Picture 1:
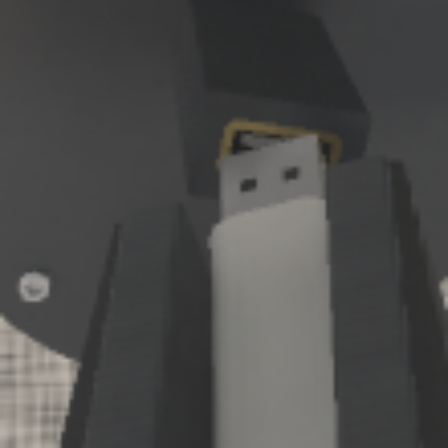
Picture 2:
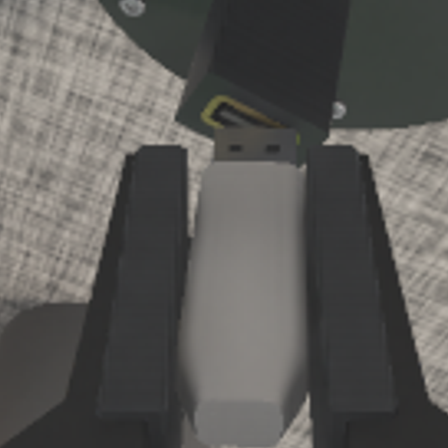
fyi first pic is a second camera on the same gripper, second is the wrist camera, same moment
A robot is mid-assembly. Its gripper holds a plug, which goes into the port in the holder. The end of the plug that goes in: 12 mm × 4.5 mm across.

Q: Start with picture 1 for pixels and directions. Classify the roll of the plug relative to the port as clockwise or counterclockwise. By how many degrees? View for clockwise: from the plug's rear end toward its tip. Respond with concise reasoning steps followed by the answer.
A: Across its tip, its midline runs from (224, 170) to (319, 145)
Matched to the port, that would run from (223, 151) to (320, 164)
So it's rolled about 29° counterclockwise
Answer: Counterclockwise, 29°
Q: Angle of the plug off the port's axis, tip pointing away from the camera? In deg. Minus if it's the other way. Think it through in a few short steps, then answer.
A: Tip at (272, 158)
30 mm back along its center line: (289, 375)
If it were straight, that would be at (310, 290)
The difference has a component of 83.2 px away from the camera
At about 9.43 px/mm, that's 83.2 / 9.43 = 8.8 mm
Its rear end leans asin(8.8 / 30) = 17° that way, so its tip points towards the camera
Answer: -17
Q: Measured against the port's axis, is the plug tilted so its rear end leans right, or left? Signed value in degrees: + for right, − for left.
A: -9
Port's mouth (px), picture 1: (280, 154)
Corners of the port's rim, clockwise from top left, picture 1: (234, 128), (332, 142), (324, 180), (226, 166)
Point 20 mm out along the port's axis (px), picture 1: (304, 234)
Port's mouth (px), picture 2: (250, 127)
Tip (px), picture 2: (255, 139)
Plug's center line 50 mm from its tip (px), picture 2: (238, 422)
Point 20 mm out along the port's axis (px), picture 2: (222, 244)
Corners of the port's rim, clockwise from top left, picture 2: (221, 100), (293, 136), (278, 153), (208, 117)
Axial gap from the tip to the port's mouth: 1.6 mm
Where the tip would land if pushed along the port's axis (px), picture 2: (257, 131)
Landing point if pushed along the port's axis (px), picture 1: (270, 152)
